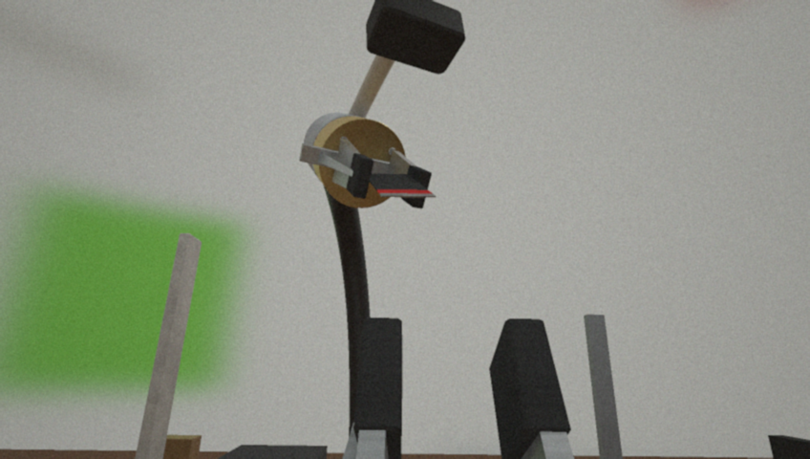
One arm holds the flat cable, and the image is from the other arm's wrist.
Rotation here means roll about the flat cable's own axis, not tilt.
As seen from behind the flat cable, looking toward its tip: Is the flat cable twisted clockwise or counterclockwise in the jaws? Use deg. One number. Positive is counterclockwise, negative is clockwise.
-10
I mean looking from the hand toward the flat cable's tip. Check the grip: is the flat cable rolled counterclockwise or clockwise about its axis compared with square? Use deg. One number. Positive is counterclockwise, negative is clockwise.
-10
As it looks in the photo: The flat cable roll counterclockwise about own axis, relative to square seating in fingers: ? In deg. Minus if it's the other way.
+10
